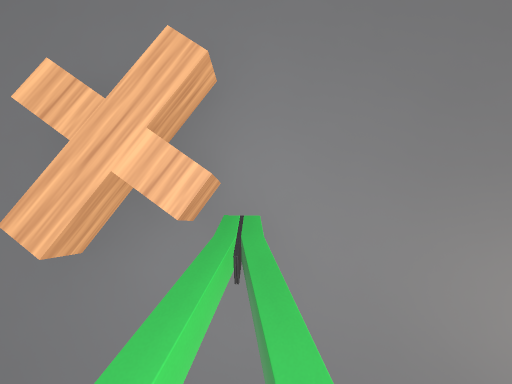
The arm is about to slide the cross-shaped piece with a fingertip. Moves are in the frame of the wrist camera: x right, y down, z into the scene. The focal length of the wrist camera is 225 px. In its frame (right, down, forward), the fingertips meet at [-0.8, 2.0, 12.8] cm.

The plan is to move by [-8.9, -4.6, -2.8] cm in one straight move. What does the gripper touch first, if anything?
The cross-shaped piece
